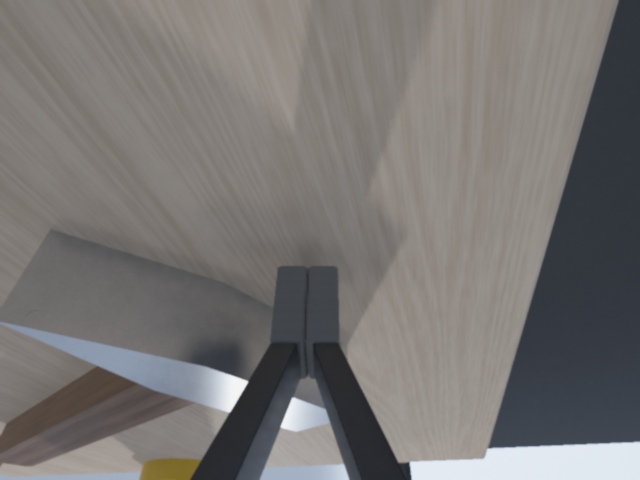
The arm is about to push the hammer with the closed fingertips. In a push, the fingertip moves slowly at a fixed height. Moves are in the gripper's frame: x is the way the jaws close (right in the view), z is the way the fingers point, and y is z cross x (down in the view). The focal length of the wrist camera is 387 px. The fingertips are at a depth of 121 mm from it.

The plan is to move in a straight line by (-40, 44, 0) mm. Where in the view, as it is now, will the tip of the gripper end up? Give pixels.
(213, 350)

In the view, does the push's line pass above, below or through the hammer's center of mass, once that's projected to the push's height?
Through it

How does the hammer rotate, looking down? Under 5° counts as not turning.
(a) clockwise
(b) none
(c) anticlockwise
b
